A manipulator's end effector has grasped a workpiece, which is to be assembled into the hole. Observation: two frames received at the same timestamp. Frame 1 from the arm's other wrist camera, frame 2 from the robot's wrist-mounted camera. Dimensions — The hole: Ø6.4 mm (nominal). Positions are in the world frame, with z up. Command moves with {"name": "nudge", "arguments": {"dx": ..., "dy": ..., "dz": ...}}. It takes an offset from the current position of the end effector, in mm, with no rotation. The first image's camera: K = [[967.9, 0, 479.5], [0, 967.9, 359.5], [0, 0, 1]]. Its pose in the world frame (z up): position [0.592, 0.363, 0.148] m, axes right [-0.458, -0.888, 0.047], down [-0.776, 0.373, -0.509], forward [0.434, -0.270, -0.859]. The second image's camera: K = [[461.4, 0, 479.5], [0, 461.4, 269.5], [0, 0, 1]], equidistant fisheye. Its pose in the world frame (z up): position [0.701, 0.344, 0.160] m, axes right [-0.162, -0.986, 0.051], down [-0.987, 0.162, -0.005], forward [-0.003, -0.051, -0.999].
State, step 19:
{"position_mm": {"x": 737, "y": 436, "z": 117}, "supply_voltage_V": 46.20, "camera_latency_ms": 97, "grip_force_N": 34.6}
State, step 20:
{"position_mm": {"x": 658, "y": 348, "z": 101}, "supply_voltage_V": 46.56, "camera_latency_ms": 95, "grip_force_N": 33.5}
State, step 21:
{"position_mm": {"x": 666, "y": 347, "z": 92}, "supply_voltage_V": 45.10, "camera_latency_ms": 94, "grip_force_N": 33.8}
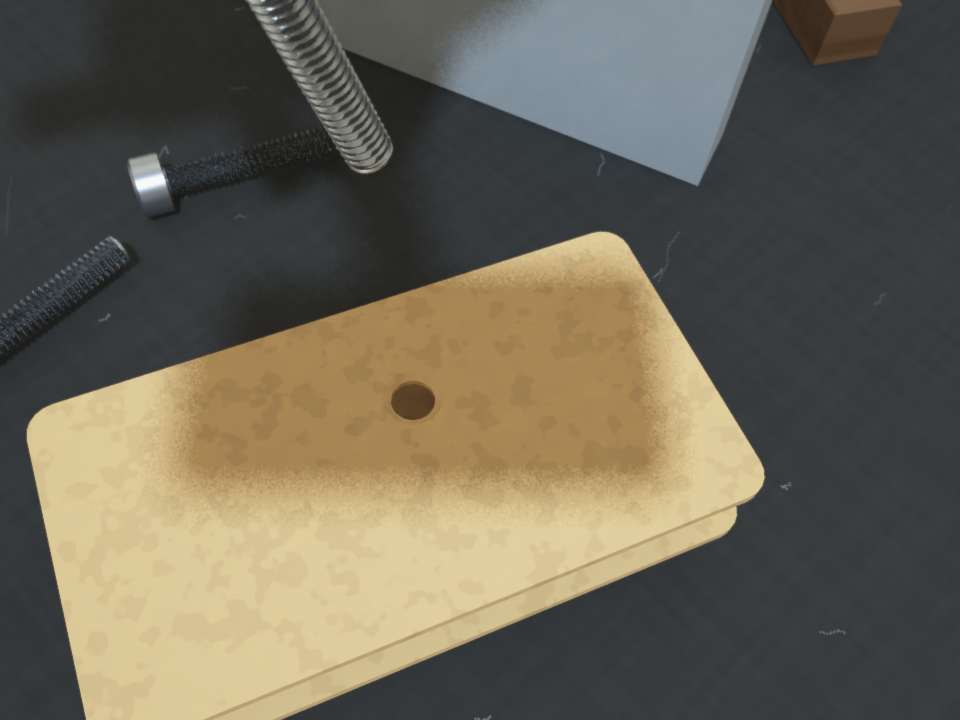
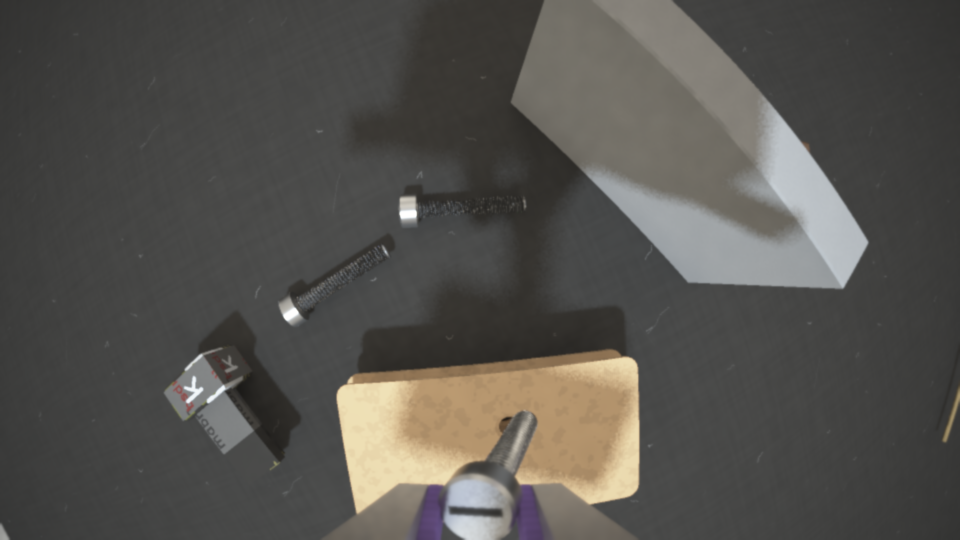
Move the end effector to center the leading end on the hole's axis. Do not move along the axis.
{"name": "nudge", "arguments": {"dx": -14, "dy": 1, "dz": 0}}
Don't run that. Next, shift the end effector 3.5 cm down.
{"name": "nudge", "arguments": {"dx": 0, "dy": 0, "dz": -35}}
